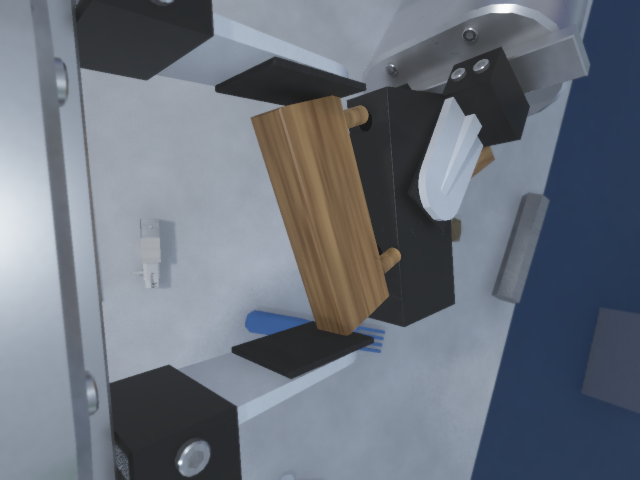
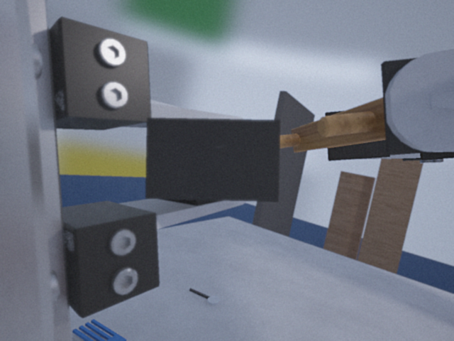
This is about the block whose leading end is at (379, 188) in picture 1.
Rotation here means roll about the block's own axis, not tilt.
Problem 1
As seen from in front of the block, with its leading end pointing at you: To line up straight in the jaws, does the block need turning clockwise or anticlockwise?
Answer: anticlockwise

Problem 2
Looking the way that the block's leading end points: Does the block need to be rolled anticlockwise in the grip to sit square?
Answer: no

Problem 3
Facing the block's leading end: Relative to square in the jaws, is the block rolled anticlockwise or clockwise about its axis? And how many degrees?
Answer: 2° clockwise

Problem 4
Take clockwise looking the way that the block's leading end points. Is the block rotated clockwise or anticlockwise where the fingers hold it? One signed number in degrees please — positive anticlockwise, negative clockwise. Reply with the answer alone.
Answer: 2
